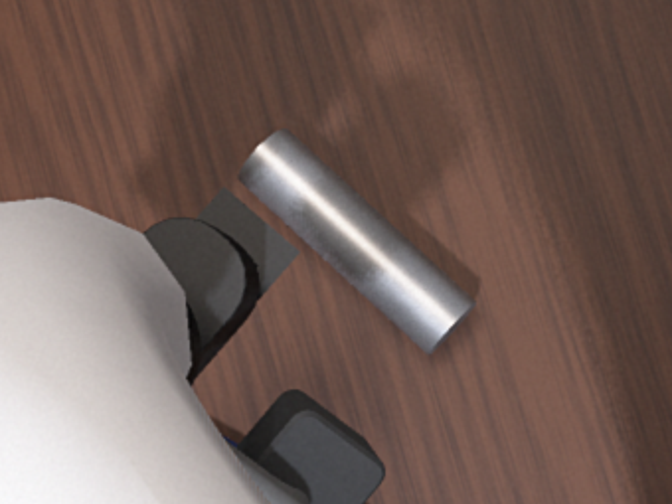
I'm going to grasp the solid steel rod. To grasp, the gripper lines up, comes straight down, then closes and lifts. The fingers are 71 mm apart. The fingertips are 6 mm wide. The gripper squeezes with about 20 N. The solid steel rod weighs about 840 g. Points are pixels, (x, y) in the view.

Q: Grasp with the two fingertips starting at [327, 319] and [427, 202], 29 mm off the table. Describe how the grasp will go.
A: It slips out of the fingers as they lift.
